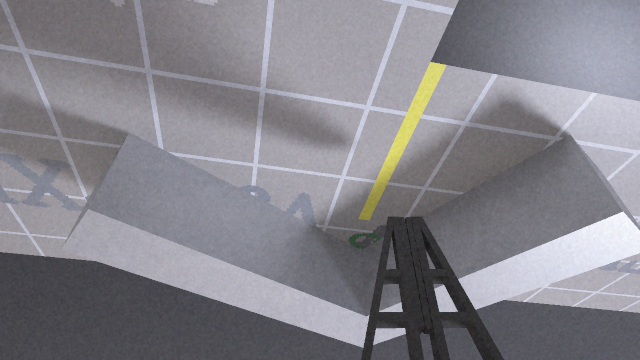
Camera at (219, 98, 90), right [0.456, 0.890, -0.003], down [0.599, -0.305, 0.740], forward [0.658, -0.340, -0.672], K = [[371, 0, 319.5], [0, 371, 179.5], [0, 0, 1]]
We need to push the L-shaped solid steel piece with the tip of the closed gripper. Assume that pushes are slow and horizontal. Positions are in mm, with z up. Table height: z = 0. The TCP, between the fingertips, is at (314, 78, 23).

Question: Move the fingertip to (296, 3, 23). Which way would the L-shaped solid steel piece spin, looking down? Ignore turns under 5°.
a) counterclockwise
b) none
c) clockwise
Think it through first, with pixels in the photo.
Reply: The push goes from (403, 220) to (176, 251).
In the photo, it goes mostly left.
The center of mass is at (352, 256). Projected to the push's height, it's at (353, 273).
The push's line passes above the center of mass.
Pushing left, above the center of mass, turns it counterclockwise.
Answer: a

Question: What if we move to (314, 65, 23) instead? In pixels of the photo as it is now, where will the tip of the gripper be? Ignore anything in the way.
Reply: (362, 231)

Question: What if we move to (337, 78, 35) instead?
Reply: (431, 287)

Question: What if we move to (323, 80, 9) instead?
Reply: (411, 200)

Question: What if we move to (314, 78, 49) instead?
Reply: (419, 304)

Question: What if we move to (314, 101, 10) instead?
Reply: (468, 168)

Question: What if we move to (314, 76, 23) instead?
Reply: (395, 222)

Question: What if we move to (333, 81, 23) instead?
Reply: (429, 247)
